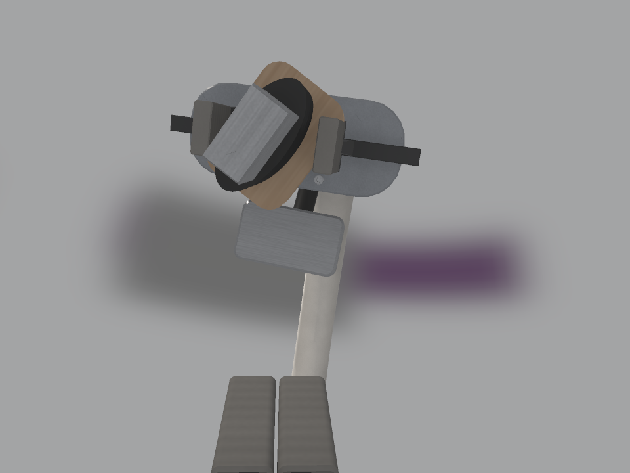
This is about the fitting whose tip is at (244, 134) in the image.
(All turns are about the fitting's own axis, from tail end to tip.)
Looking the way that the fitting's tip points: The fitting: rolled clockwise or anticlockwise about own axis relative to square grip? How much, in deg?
Anticlockwise, 30°
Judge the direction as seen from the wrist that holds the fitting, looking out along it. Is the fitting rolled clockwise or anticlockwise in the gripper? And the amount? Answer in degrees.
Anticlockwise, 30°
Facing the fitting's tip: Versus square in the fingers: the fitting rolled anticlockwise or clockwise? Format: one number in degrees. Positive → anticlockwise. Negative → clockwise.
-30
